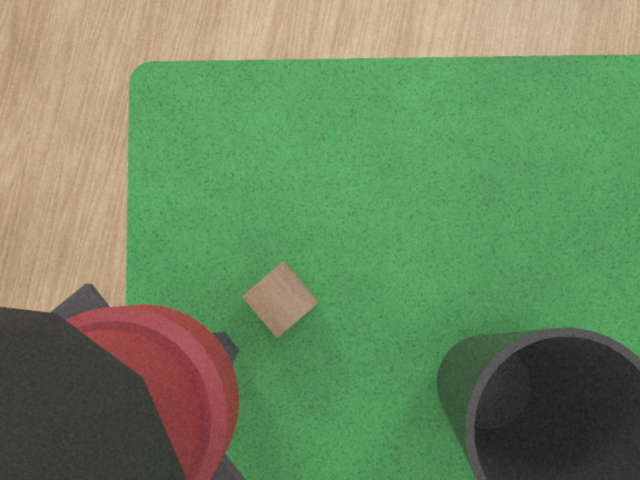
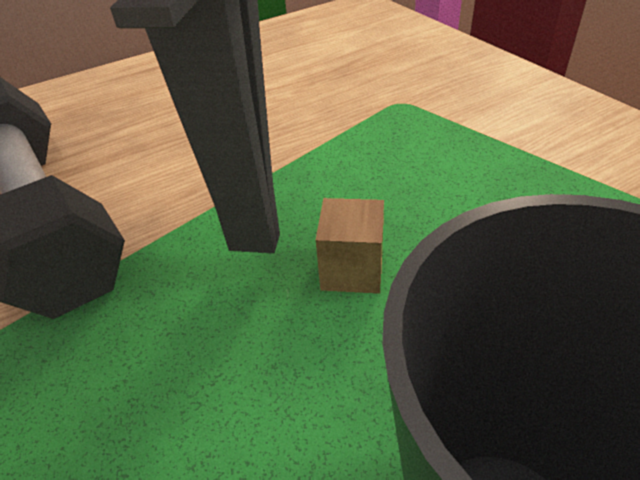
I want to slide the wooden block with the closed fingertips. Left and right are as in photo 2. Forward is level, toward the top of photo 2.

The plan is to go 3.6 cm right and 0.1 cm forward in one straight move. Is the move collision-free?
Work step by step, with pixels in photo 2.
Path of the gripper's tip: [254, 242] to [326, 237]
Height above the table: 1.6 cm to 1.6 cm
After 2.2 cm, a finger hits the wooden block at [322, 201].
Answer: No.
